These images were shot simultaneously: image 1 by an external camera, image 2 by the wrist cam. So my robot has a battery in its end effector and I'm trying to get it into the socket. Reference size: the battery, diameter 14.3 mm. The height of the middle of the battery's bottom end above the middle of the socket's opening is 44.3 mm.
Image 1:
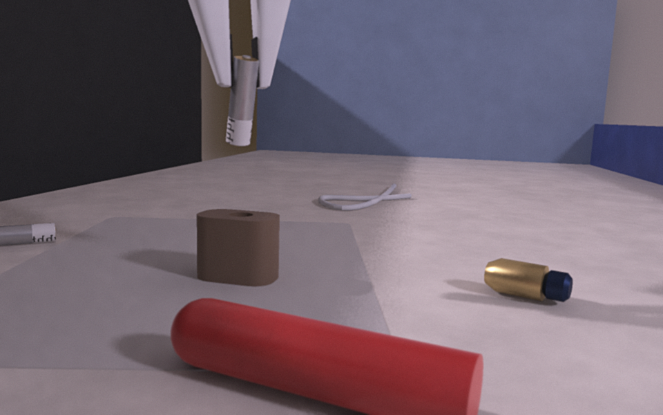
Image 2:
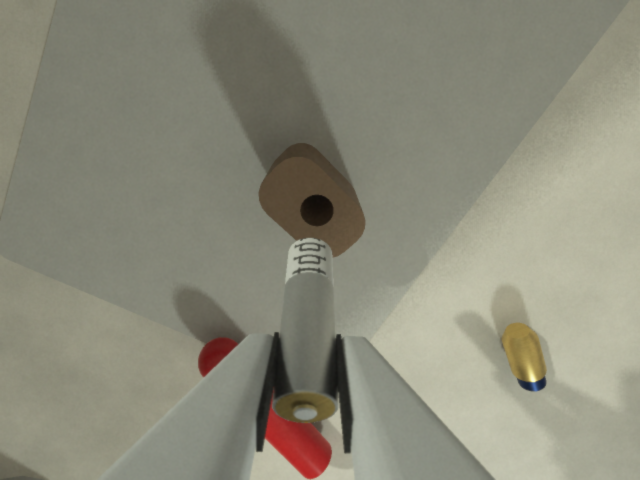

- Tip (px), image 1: (237, 142)
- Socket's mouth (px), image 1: (241, 214)
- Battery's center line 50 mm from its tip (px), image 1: (246, 58)
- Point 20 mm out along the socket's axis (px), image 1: (241, 182)
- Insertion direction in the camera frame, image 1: [-0.03, 0.99, 0.17]
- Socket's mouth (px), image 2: (316, 210)
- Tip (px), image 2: (310, 254)
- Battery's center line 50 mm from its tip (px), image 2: (305, 408)
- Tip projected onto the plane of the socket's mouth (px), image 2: (311, 210)
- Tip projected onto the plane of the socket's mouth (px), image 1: (237, 214)

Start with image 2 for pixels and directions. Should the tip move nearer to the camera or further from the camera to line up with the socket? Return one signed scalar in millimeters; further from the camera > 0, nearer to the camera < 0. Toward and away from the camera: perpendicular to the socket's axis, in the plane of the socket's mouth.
0

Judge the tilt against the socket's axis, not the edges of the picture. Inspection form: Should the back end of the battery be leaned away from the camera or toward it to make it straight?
The back end should be leaned 15° toward the camera.

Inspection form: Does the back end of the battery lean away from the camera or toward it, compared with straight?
The back end leans 15° away from the camera.

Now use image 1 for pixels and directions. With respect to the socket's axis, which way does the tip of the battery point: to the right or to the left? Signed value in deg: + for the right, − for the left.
-5

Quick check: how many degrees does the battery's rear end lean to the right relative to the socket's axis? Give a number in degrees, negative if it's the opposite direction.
5
